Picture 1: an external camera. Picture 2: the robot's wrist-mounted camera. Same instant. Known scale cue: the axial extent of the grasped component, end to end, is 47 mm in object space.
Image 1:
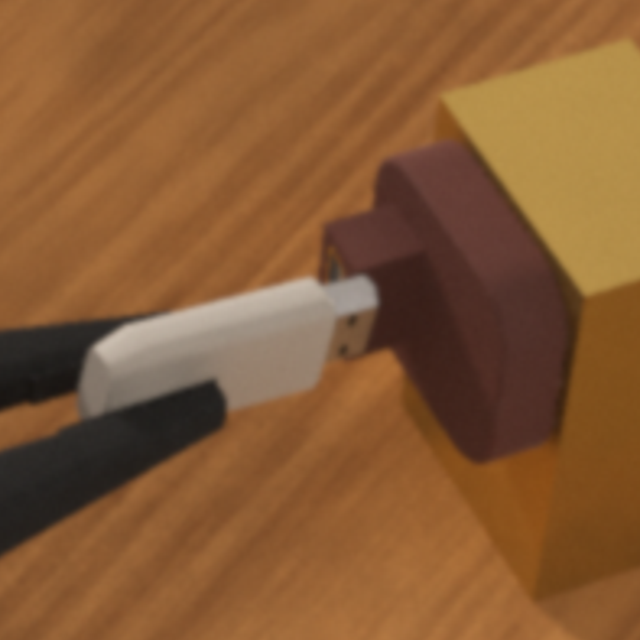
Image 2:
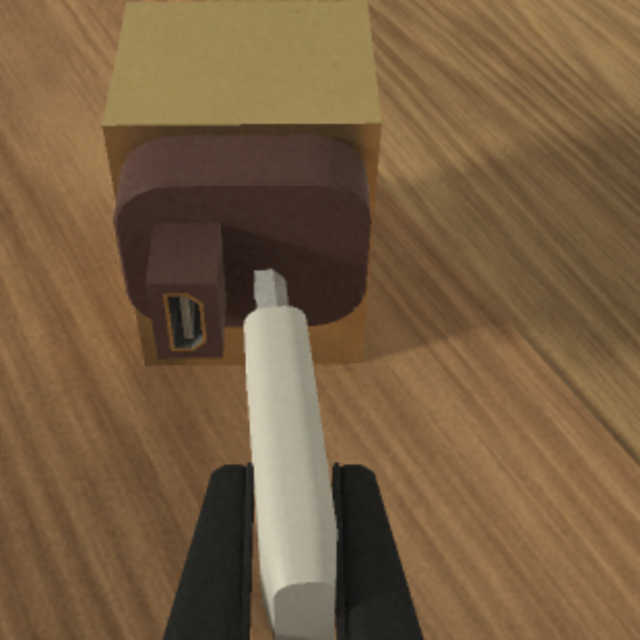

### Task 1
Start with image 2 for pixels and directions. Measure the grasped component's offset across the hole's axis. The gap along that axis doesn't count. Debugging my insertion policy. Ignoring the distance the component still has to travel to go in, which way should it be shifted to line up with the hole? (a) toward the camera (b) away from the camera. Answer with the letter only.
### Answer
b
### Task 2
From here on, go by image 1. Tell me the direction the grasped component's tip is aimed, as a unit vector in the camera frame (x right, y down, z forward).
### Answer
[0.89, -0.21, 0.41]
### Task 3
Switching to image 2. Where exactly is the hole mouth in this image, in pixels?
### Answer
[186, 322]
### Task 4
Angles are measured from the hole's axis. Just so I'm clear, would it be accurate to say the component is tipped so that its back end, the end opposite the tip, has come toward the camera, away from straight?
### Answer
Yes
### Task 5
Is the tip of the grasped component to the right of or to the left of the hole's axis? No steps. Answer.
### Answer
right
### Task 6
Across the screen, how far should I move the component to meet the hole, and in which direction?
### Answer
13 mm to the left
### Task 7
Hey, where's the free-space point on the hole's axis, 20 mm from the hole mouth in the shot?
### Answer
[175, 444]
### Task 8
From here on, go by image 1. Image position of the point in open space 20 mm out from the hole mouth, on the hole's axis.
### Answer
[215, 329]
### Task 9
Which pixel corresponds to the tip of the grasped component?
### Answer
[363, 319]
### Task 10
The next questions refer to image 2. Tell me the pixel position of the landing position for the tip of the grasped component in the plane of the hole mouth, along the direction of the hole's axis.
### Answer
[270, 288]
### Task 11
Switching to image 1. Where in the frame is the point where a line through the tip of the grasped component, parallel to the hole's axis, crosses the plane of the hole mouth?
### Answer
[379, 314]
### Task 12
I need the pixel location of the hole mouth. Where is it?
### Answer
[334, 293]
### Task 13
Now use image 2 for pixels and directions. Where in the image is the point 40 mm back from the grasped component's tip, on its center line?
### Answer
[298, 560]
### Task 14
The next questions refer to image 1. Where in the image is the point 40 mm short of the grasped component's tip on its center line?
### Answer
[132, 381]
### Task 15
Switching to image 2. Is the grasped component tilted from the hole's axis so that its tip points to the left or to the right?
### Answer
left
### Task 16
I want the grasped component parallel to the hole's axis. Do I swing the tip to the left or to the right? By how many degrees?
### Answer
right, 4 degrees
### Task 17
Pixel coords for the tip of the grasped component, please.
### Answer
[270, 303]
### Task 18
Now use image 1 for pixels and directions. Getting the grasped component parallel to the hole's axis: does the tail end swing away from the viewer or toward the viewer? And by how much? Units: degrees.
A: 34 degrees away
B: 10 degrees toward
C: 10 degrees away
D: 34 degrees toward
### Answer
C
